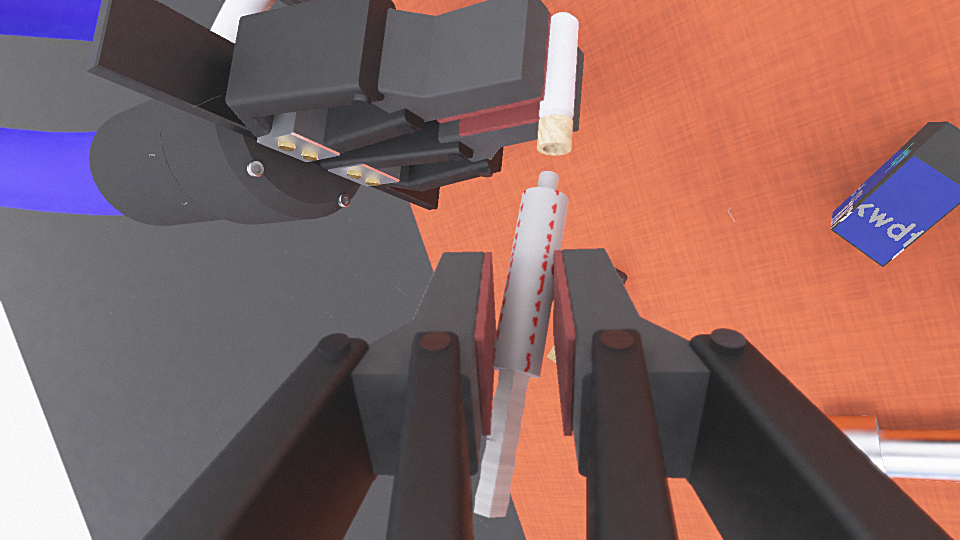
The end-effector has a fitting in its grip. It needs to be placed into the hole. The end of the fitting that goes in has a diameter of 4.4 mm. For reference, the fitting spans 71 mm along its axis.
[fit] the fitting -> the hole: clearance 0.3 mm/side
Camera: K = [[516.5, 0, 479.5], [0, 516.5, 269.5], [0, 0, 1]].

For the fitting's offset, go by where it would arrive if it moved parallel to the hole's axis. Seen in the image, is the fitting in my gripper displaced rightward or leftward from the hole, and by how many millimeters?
Leftward, 0.7 mm
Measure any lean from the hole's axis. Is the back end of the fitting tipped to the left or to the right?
left
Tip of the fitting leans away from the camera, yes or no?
Yes
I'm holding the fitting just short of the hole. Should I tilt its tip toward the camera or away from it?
Toward the camera.
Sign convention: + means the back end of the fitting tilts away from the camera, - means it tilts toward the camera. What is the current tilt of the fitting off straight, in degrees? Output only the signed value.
-7.8
